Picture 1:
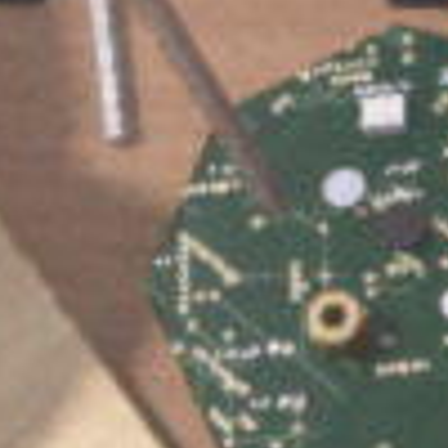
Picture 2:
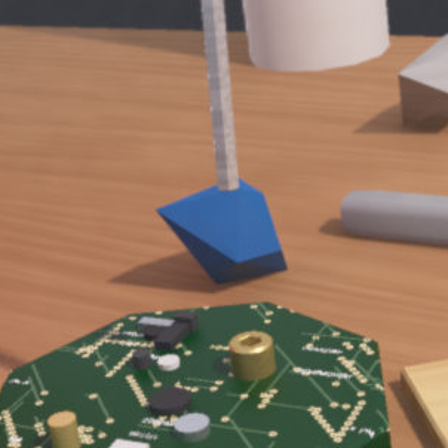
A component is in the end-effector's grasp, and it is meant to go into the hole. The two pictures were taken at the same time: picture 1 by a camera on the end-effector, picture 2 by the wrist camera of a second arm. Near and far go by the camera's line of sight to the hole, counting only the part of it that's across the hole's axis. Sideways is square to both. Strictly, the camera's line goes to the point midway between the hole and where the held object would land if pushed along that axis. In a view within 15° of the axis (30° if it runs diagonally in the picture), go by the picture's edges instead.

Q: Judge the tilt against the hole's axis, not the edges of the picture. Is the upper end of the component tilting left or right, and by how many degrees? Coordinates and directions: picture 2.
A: Right, 3 degrees
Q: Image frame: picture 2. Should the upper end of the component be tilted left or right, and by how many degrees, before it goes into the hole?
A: Left, 3 degrees
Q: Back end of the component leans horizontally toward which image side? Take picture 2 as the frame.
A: Right
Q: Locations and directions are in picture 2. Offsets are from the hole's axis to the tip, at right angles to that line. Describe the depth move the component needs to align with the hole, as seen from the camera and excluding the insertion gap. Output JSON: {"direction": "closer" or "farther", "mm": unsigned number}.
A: {"direction": "farther", "mm": 2.1}
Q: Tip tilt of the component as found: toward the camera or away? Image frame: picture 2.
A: As found, the tip is tilted 6° toward the camera.
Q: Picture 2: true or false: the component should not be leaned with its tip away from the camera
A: false
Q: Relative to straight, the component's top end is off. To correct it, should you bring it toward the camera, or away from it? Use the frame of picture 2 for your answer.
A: toward
